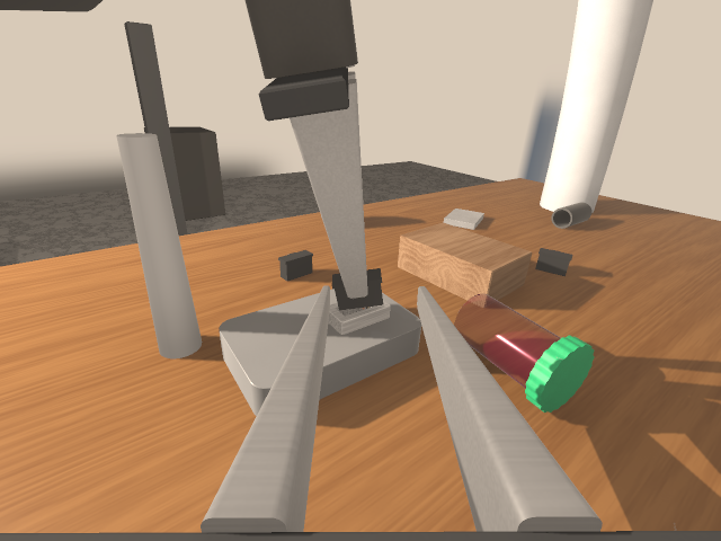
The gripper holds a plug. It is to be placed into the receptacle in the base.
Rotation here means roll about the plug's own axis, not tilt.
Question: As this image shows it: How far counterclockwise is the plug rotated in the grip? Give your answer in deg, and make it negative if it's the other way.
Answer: 0
